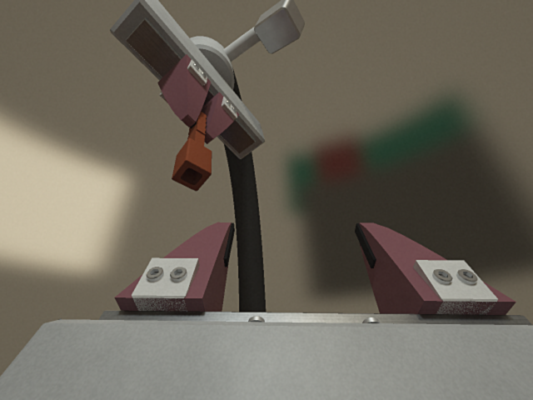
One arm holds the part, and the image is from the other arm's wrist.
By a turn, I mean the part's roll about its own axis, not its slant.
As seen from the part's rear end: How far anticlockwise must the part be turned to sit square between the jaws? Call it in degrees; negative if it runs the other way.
12.4
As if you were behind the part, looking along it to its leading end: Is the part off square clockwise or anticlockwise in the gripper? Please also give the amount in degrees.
12.4° clockwise
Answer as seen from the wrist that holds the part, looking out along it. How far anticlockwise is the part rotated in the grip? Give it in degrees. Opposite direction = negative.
-12.4
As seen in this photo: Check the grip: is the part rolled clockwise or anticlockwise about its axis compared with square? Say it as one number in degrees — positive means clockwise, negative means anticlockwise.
-12.4
